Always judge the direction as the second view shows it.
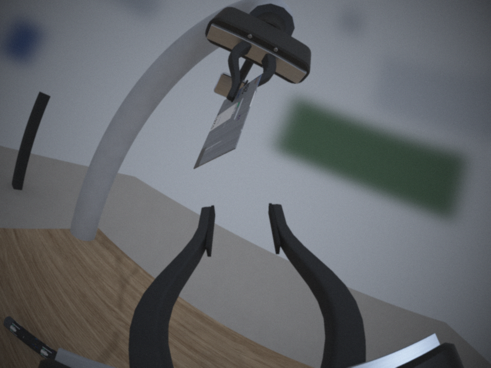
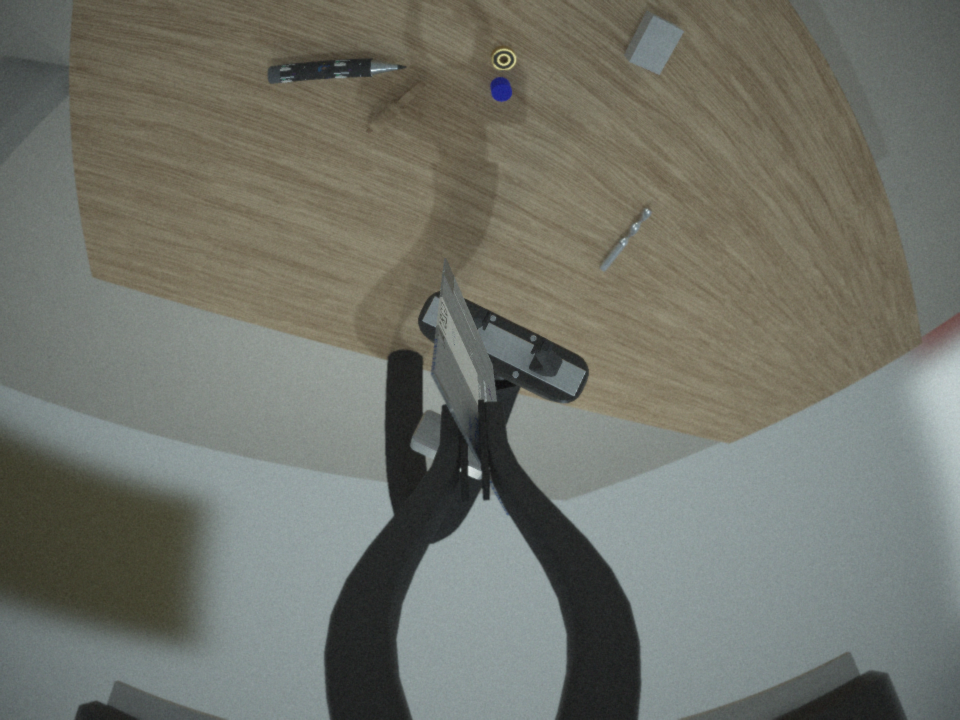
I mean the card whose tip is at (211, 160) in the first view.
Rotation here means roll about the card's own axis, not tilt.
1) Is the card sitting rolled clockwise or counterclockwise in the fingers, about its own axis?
counterclockwise
